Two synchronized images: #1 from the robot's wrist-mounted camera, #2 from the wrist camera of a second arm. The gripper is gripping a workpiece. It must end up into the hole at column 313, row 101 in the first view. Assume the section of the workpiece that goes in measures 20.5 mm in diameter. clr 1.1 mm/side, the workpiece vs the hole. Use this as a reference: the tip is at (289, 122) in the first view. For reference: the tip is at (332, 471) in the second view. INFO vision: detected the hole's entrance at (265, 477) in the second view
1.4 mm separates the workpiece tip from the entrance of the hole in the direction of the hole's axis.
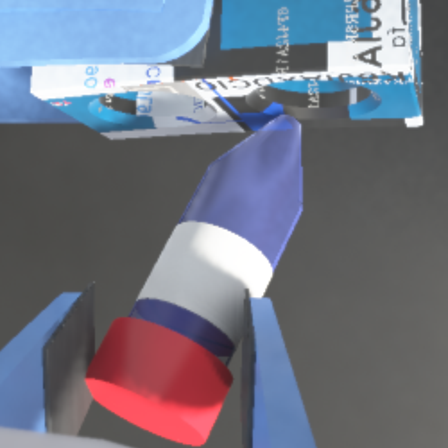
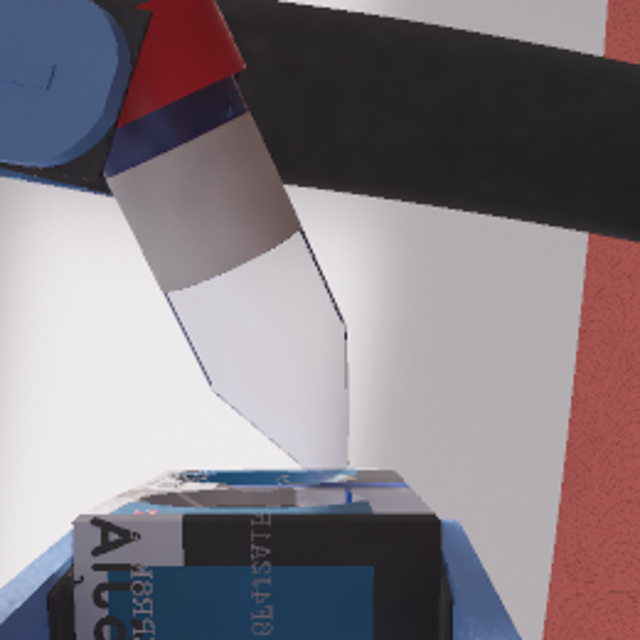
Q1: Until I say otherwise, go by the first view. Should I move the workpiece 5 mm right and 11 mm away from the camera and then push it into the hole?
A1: Not yet. That move goes the wrong way. Swing the workpiece's rear end 21 degrees right and 21 degrees away from the camera, pivoting on its tip. Move the workpiece 5 mm right and 11 mm toward the camera. Then slide it straight in.
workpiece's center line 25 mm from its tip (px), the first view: (240, 217)
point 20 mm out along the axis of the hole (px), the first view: (312, 200)
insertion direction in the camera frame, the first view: [0.03, -1.00, 0.02]
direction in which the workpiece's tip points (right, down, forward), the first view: [0.41, -0.85, 0.32]
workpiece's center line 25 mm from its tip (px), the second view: (258, 314)
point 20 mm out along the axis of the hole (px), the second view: (265, 342)
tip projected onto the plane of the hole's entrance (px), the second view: (332, 481)
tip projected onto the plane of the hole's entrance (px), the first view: (289, 116)
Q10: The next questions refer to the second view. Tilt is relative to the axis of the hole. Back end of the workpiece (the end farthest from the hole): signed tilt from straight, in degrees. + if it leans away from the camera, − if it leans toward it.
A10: -18°
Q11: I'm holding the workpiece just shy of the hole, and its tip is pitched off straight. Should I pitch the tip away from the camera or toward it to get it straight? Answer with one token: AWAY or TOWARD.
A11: TOWARD
